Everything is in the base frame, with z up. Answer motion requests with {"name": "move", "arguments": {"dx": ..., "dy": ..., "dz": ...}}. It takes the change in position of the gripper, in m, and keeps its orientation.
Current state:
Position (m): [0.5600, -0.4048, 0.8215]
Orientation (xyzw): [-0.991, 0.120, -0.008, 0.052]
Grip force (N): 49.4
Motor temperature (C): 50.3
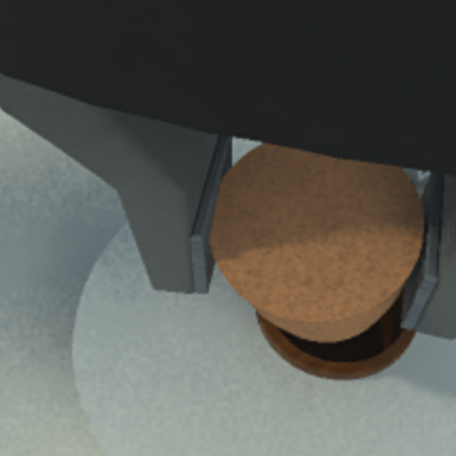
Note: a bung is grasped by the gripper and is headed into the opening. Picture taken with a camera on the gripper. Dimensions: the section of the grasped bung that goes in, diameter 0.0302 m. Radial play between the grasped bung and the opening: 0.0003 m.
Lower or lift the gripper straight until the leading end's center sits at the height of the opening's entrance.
{"name": "move", "arguments": {"dx": 0.0000, "dy": 0.0000, "dz": -0.0124}}
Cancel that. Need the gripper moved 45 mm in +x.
{"name": "move", "arguments": {"dx": 0.0450, "dy": 0.0000, "dz": 0.0000}}
